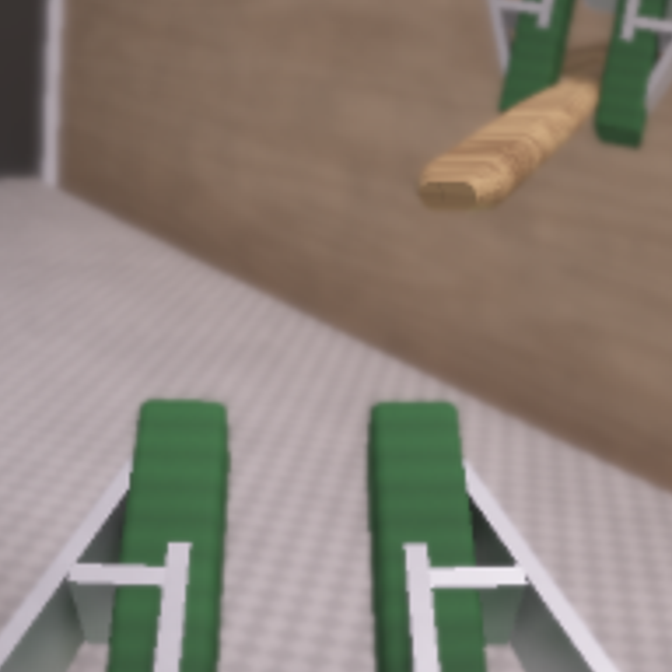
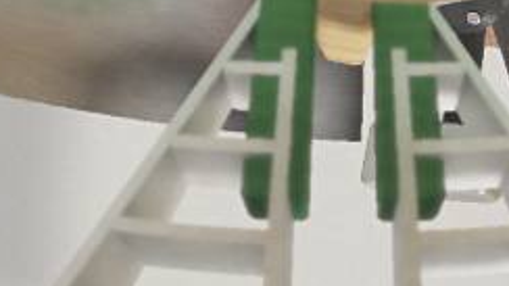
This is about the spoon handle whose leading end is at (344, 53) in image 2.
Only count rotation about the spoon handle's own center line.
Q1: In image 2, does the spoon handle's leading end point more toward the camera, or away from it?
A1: Away

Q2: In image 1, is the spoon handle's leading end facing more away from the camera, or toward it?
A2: Toward

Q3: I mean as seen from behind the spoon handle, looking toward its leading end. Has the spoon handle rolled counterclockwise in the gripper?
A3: No

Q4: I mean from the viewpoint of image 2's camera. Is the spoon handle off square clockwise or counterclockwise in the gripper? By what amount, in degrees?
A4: Clockwise, 10.6 degrees
